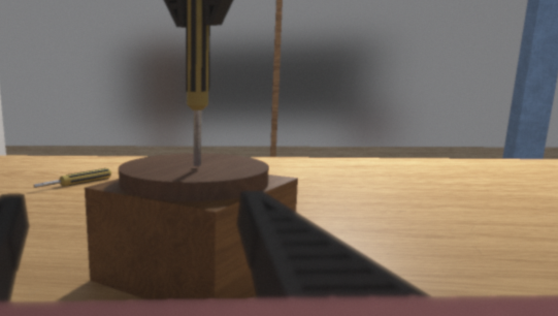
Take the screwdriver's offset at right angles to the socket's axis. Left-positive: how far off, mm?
-2.0 mm
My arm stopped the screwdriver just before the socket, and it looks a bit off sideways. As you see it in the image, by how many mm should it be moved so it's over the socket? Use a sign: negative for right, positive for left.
+2.0 mm
